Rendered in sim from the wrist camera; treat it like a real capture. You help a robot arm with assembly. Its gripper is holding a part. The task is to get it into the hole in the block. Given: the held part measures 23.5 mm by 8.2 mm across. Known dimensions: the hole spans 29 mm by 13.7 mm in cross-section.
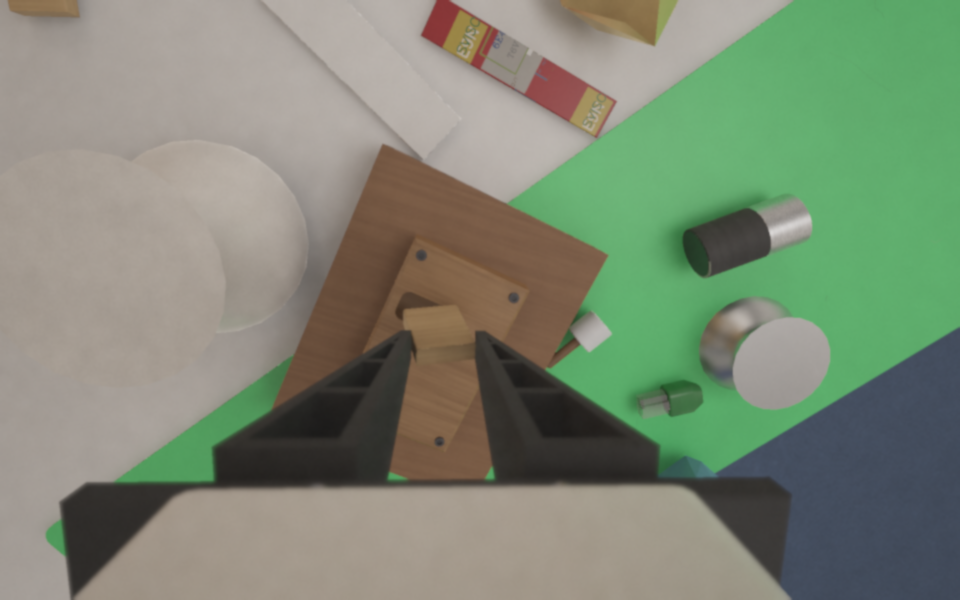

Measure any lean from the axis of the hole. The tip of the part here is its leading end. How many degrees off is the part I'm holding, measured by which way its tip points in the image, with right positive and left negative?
-16°

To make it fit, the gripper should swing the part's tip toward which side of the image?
Right

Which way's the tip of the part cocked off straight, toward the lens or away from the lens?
Toward

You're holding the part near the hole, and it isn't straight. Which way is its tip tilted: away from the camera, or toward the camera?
toward

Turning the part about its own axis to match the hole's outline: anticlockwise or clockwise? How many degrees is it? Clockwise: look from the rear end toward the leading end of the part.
clockwise, 24°

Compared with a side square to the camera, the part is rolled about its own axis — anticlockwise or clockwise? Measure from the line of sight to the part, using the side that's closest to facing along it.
clockwise

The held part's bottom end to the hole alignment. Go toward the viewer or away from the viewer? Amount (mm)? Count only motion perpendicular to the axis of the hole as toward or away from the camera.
away, 2 mm
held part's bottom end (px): [430, 314]
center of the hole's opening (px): [428, 315]
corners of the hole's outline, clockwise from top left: [404, 289], [464, 315], [451, 341], [392, 316]
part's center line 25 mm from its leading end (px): [444, 348]
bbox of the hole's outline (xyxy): [392, 289, 464, 341]
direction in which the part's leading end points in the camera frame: [-0.29, -0.51, 0.81]
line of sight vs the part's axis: 35°
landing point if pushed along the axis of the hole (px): [430, 311]
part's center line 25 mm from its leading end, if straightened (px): [428, 334]
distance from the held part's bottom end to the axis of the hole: 2 mm
